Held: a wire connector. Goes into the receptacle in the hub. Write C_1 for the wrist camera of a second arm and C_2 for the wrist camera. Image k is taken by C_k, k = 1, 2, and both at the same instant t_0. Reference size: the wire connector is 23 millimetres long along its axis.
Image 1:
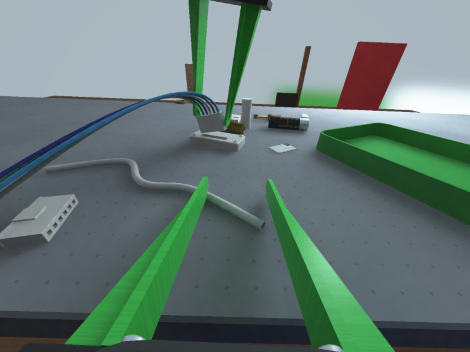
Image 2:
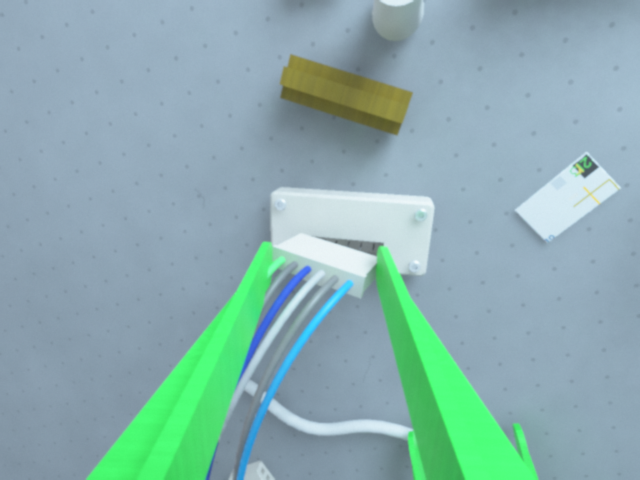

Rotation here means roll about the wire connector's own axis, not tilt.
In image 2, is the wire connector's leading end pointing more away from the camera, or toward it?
Away
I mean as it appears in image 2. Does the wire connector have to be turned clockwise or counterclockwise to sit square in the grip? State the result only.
Counterclockwise
